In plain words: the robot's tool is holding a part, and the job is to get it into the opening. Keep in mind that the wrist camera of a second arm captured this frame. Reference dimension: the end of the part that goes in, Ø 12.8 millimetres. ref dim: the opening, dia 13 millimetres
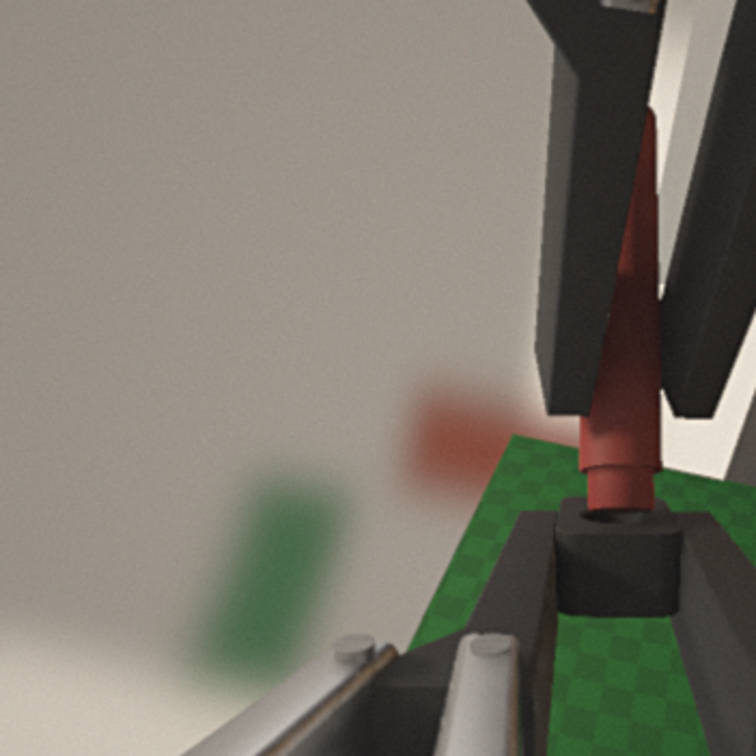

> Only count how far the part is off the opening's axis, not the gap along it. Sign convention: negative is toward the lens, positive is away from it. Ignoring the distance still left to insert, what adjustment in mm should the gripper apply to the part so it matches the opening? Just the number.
5.0
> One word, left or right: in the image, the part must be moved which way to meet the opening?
left
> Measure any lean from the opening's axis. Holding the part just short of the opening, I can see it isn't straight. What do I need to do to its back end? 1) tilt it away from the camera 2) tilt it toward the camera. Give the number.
2
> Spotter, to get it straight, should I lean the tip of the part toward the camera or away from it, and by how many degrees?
Away from the camera, 19°
